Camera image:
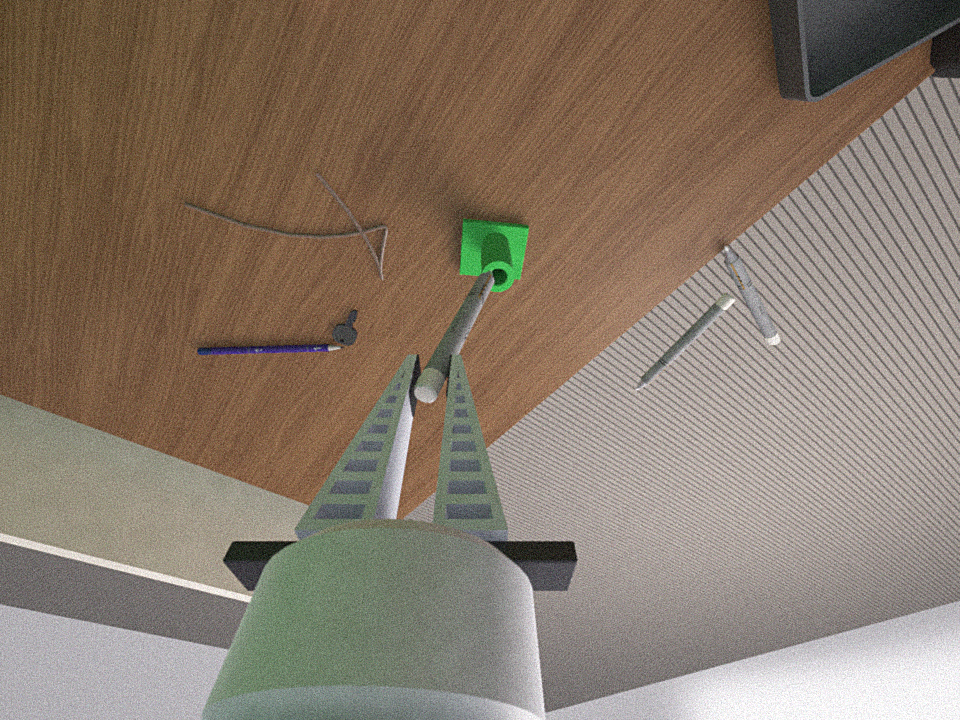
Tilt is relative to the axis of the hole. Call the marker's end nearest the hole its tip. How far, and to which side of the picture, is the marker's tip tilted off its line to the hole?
15° to the right

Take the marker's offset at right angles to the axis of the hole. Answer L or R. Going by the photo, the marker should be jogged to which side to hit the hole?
R

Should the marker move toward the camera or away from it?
away

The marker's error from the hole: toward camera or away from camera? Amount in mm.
Toward camera, 6.0 mm.

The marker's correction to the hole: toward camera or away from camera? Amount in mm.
Away from camera, 6.0 mm.
